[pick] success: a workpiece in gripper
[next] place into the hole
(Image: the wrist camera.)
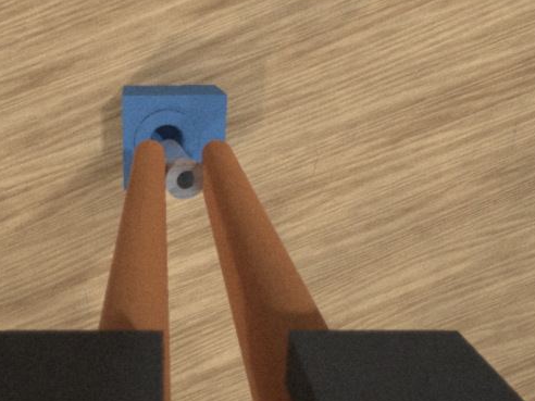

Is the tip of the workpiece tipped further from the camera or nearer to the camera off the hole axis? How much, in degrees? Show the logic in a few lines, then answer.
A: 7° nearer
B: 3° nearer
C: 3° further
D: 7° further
Tip at (167, 152)
20 mm back along its center line: (181, 172)
If it were straight, that would be at (173, 172)
The difference has a component of 2.6 px further from the camera
At about 2.41 px/mm, that's 2.6 / 2.41 = 1.1 mm
Its rear end leans asin(1.1 / 20) = 3° that way, so its tip points nearer to the camera
So: B
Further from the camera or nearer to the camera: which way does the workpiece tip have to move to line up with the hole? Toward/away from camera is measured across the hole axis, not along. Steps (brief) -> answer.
Tip at (167, 152), hole at (167, 141)
Gap along the axis ≈ 4.6 mm
Pushed straight in, it lands at (166, 148)
Its miss has a component of 6.5 px further from the camera
Scale that way ≈ 2.09 px/mm
Offset = 6.5 / 2.09 = 3.1 mm
So: Nearer
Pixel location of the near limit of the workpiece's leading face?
(164, 140)
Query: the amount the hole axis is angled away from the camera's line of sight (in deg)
21
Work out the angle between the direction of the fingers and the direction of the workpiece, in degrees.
14
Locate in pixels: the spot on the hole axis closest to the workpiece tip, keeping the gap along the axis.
(168, 145)
